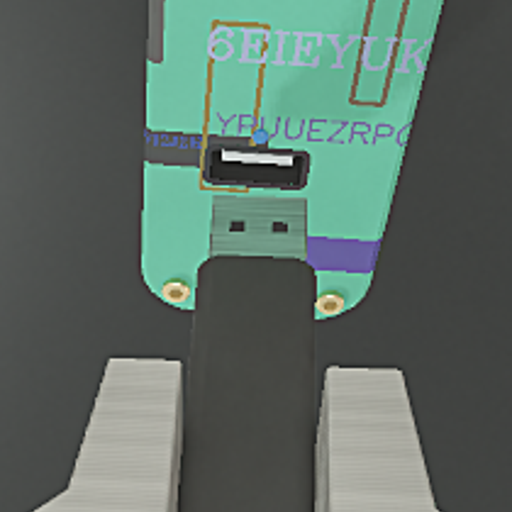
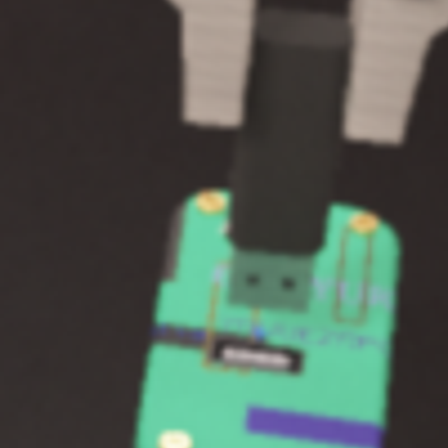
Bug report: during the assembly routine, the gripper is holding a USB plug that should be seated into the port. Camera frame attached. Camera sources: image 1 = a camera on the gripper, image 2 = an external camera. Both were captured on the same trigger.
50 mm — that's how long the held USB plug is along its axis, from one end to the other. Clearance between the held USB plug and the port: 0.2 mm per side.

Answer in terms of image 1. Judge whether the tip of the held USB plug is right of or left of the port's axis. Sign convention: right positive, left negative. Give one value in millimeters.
0.7

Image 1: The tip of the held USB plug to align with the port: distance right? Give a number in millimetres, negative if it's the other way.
-0.7

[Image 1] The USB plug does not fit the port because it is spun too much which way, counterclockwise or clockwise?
counterclockwise

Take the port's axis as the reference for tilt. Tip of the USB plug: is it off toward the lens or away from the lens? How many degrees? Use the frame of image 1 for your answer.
Toward the lens, 3°

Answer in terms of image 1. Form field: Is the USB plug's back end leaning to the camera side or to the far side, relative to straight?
The back end leans 3° to the far side.

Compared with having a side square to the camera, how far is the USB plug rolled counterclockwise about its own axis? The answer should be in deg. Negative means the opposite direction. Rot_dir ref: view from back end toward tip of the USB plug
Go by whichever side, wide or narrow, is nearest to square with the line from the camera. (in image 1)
-1

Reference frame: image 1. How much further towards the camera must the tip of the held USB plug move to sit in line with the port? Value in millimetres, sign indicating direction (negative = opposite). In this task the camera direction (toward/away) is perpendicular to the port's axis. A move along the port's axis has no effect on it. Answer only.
-1.1

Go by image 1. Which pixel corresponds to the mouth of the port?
[256, 167]

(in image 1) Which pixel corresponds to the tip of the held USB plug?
[259, 207]

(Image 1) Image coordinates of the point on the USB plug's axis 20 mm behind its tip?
[253, 326]

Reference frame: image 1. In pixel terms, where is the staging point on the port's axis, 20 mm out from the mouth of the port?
[251, 270]

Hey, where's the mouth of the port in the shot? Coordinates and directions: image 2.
[256, 356]

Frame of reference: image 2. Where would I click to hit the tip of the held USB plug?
[267, 301]

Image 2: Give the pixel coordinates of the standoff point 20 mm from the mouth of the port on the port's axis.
[270, 248]

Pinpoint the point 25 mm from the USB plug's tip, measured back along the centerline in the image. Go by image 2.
[284, 169]

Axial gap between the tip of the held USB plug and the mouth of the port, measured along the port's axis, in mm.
9.5 mm

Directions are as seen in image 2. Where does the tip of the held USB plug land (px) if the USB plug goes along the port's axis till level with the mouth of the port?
[260, 352]

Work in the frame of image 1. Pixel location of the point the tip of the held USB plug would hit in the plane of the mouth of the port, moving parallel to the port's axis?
[261, 161]
